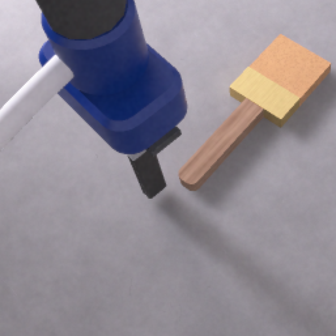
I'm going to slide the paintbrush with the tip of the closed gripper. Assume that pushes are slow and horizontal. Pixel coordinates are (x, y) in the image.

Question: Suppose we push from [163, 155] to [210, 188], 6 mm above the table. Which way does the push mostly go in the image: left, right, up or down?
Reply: right

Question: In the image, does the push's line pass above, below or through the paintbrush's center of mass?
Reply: Below it

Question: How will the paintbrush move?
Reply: It slides, and turns counterclockwise by about 15° (seen from above).
